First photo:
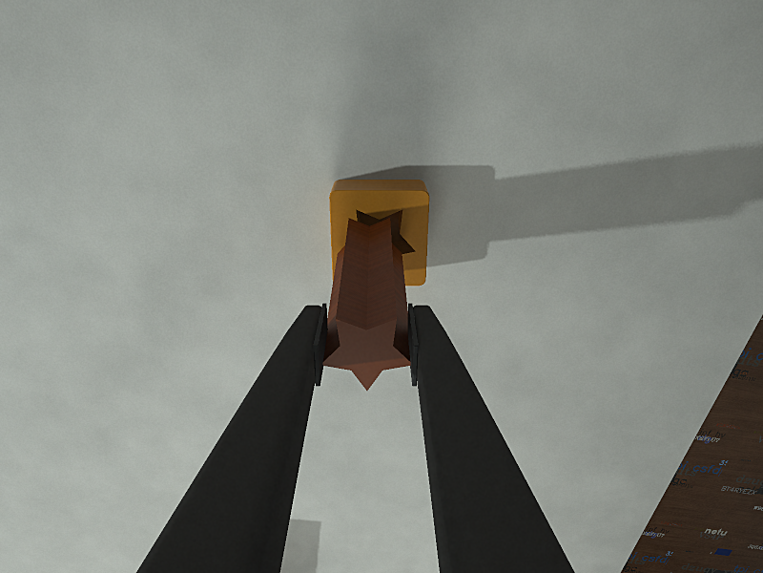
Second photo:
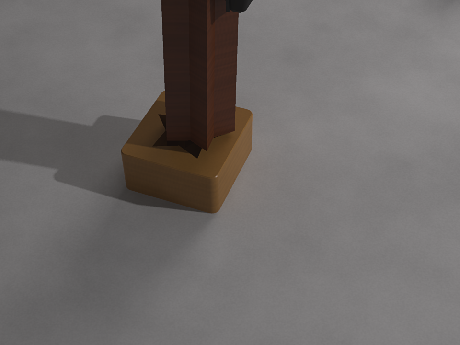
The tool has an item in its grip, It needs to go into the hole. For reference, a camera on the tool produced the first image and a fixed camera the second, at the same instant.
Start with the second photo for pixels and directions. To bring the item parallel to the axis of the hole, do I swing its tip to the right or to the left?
Right
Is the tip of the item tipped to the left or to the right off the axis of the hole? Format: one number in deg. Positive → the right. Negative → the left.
-2
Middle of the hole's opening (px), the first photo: (379, 240)
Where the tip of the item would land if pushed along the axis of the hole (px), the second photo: (198, 131)
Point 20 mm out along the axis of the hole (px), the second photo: (185, 93)
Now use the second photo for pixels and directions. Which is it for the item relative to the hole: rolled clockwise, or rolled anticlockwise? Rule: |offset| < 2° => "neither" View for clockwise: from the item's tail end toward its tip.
neither
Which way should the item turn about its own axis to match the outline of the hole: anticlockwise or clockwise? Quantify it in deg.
0°
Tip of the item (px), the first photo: (369, 243)
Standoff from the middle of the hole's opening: 1.5 mm
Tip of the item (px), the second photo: (198, 129)
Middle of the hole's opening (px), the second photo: (188, 131)
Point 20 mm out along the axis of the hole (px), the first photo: (379, 256)
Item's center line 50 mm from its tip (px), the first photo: (368, 303)
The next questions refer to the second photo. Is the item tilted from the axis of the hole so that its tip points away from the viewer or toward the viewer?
Toward
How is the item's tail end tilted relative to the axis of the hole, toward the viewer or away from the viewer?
Away
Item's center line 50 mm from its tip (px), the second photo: (197, 21)
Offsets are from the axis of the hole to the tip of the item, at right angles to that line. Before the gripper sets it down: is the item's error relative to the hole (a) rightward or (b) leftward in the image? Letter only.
a
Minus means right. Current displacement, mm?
-4.3 mm
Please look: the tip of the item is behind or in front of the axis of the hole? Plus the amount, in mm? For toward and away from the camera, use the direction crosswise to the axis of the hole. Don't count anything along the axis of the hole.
In front, 0.8 mm
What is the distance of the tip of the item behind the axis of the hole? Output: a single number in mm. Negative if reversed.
-0.8
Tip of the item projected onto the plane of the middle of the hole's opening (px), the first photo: (369, 242)
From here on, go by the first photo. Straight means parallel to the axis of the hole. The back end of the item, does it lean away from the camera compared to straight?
Yes
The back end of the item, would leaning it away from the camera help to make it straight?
No
